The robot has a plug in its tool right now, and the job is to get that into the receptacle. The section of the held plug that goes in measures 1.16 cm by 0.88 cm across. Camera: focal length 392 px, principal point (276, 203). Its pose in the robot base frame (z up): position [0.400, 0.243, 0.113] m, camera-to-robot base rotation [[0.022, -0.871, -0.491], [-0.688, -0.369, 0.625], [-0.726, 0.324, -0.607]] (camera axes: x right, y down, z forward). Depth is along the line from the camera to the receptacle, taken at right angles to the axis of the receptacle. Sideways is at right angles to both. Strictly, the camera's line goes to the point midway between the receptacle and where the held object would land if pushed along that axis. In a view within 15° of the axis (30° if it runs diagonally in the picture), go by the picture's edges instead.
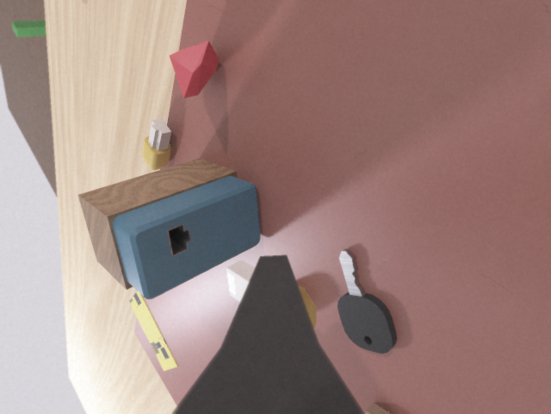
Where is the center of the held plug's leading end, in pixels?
(235, 277)

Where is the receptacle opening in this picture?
(177, 240)

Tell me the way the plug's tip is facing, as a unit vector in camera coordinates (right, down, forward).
[-0.69, -0.27, 0.67]

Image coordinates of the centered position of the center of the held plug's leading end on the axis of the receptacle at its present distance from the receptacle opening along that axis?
(235, 277)

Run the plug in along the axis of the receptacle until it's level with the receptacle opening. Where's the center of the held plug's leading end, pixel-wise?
(177, 240)

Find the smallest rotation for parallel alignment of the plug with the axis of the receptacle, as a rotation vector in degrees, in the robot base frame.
[0, 0, 0]

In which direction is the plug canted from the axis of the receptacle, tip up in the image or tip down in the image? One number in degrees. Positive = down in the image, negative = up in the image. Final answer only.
-0.1

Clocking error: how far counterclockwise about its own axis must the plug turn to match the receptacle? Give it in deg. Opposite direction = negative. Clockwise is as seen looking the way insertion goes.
0.0

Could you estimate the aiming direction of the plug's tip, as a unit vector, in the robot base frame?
[-0.11, 0.99, 0.00]
